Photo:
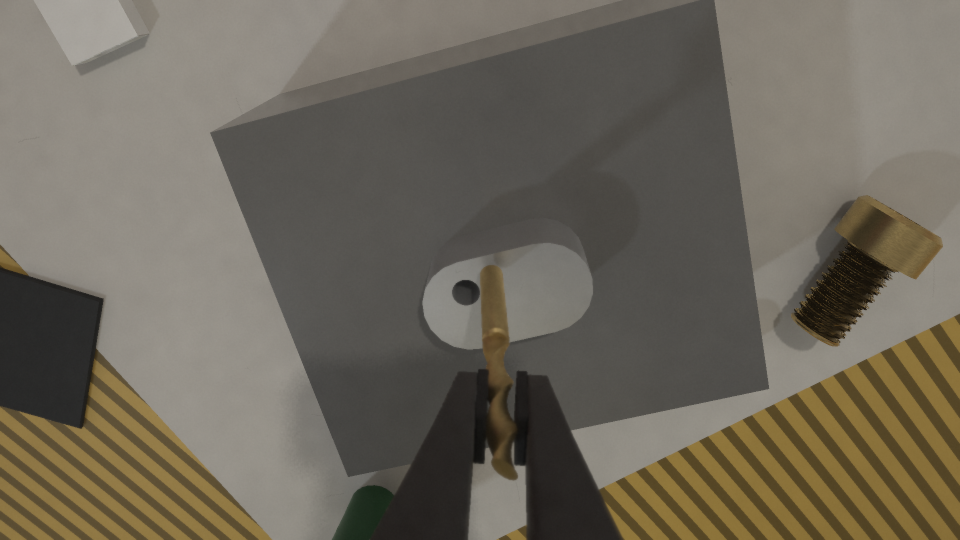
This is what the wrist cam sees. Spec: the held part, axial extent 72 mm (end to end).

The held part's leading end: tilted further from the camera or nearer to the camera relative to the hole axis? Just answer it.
Nearer

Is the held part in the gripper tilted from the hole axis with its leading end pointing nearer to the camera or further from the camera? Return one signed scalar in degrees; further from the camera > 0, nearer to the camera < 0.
-3

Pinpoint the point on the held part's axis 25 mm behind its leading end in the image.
(494, 323)

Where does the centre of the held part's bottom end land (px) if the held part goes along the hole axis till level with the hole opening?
(491, 267)

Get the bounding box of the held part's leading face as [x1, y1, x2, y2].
[482, 266, 500, 282]

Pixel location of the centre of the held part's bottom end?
(491, 274)

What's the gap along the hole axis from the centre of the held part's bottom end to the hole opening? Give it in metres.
0.0042 m

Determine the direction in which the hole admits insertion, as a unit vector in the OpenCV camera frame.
[0.02, -0.37, 0.93]

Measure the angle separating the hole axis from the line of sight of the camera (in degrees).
24

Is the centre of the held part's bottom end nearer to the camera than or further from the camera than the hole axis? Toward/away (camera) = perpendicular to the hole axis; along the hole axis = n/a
Nearer

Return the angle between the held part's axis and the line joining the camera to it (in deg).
25

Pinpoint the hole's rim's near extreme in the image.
(466, 279)

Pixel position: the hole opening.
(466, 292)

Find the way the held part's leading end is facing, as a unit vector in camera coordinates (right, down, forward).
[-0.02, -0.42, 0.91]
